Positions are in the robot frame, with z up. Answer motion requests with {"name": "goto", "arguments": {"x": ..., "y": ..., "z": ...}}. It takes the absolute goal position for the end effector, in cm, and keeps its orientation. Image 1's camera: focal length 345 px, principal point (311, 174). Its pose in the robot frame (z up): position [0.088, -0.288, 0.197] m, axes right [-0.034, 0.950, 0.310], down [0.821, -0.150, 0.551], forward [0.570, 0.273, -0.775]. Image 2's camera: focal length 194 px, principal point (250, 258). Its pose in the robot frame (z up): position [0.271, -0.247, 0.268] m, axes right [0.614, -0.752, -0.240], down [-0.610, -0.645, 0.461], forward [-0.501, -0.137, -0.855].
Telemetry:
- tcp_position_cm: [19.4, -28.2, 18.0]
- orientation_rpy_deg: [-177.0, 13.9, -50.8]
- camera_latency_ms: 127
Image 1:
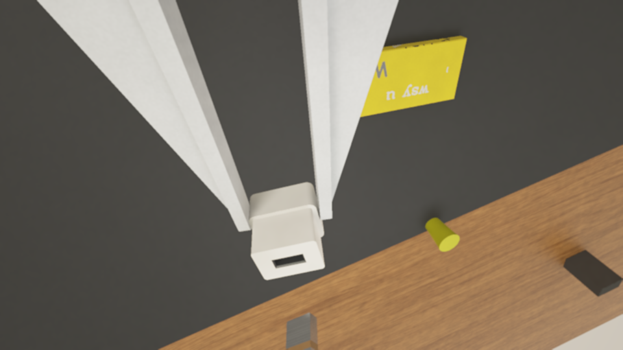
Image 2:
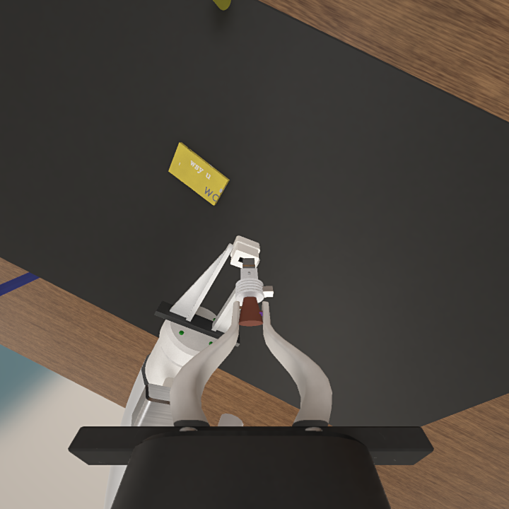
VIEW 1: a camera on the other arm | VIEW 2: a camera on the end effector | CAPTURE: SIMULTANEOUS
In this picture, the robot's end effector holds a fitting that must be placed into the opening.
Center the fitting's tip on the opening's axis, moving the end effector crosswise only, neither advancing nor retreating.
{"name": "goto", "arguments": {"x": 18.3, "y": -28.6, "z": 18.0}}
